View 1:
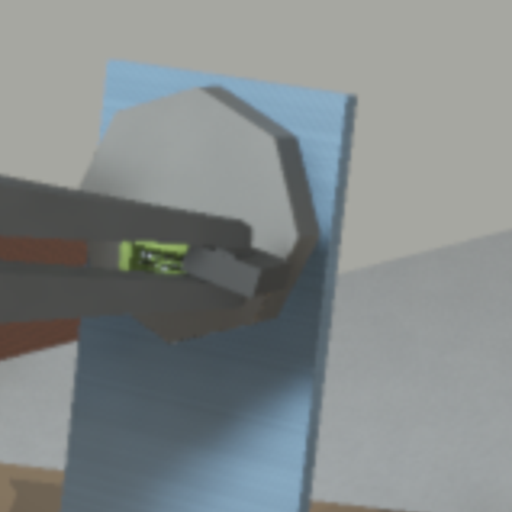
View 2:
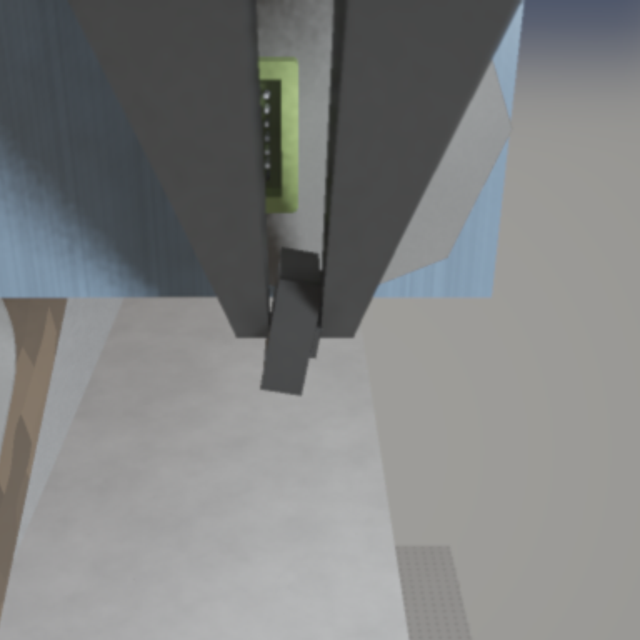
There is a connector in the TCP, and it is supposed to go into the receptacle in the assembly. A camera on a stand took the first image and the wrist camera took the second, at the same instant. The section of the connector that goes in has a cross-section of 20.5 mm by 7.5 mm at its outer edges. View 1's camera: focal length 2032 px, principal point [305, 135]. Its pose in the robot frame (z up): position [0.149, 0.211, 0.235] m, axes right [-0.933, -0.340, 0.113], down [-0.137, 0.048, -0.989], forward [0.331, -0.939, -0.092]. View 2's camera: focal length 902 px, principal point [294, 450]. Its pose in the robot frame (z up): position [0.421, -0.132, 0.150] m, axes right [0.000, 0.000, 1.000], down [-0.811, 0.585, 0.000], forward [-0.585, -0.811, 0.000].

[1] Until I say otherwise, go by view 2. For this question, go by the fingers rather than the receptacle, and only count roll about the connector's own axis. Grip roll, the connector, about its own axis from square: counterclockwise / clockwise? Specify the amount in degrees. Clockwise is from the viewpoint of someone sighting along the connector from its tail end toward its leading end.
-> 10° clockwise
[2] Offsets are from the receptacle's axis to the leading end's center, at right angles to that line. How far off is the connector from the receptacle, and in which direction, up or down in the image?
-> 30.4 mm down
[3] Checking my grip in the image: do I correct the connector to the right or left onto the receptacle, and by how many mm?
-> Left, 5.9 mm
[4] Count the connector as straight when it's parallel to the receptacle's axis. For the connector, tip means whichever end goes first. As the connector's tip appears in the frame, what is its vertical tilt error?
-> Tip tilted up
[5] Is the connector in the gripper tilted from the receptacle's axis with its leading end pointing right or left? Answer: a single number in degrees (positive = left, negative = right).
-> 0
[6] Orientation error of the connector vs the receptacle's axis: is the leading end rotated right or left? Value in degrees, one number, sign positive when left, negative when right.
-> 0
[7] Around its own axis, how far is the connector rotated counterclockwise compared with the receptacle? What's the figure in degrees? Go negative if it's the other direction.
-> -10
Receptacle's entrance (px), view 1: [161, 263]
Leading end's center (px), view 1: [257, 262]
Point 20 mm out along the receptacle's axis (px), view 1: [123, 270]
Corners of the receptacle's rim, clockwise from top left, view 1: [131, 242], [196, 255], [193, 285], [128, 271]
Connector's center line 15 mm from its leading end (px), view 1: [231, 267]
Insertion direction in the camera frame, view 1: [0.46, -0.03, 0.89]
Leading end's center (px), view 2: [291, 297]
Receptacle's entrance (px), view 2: [260, 140]
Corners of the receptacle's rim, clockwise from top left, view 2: [236, 79], [281, 79], [282, 197], [239, 197]
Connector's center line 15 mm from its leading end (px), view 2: [291, 326]
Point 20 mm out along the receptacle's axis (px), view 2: [256, 160]
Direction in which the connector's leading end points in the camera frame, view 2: [0.00, -0.51, 0.86]
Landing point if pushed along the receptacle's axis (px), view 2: [291, 295]
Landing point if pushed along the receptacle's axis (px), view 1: [259, 261]
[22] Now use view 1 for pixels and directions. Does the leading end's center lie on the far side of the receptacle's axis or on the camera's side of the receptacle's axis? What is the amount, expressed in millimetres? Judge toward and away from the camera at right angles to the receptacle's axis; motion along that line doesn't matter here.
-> 30.7 mm to the camera's side
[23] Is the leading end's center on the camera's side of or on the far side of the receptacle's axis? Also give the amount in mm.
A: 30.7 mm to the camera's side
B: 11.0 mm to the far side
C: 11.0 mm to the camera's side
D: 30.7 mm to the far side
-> A
